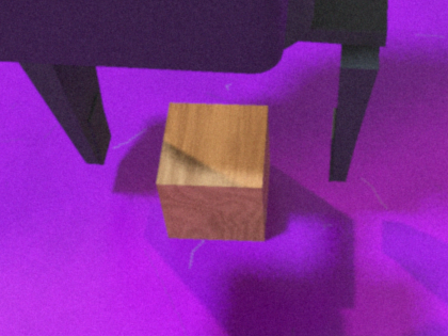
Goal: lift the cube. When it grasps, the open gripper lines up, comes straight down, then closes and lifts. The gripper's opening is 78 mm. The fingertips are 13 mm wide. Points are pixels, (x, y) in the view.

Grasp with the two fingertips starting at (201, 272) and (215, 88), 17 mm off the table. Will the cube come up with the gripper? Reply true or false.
true
